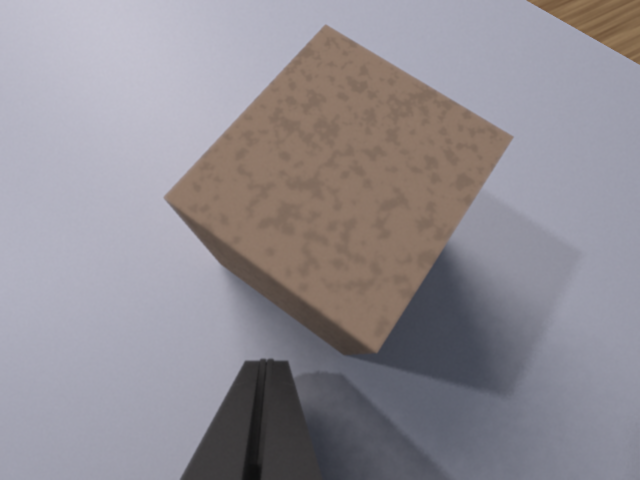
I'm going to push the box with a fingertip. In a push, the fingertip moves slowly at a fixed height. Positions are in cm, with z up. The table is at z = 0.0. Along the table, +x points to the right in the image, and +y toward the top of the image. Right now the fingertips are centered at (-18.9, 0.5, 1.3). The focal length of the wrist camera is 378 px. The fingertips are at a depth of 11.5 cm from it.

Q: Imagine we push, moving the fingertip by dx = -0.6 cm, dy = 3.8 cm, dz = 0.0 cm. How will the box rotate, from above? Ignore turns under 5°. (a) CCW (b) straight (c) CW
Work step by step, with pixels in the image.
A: The push goes from (268, 373) to (256, 253).
In the image, it goes mostly up.
The center of mass is at (335, 214). Projected to the push's height, it's at (331, 232).
The push's line passes left of the center of mass.
Pushing up, left of the center of mass, turns it clockwise.
Answer: c
